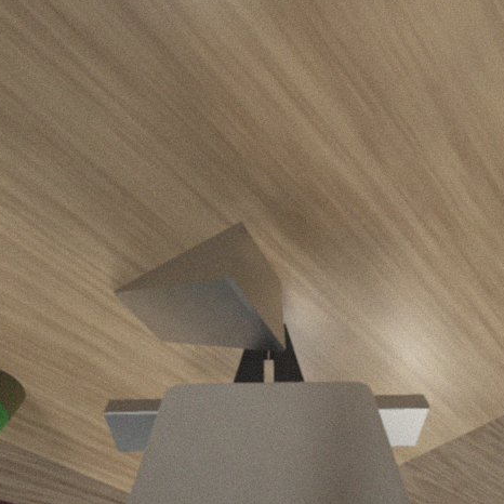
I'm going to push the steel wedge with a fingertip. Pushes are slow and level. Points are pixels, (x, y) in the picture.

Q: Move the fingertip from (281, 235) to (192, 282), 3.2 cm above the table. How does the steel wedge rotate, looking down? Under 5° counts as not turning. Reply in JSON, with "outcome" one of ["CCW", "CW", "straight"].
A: {"outcome": "CCW"}
